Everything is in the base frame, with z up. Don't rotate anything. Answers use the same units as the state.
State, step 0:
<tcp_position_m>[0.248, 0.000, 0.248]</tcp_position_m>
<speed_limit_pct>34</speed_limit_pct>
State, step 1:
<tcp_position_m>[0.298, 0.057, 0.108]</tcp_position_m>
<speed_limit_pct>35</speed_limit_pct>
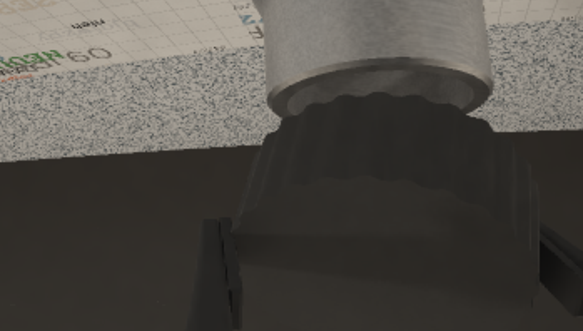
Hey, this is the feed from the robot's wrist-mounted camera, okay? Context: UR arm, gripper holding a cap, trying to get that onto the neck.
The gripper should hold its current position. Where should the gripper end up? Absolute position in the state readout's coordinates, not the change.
[0.298, 0.057, 0.108]
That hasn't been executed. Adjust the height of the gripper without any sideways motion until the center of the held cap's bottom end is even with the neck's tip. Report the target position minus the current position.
[0.000, 0.000, -0.016]
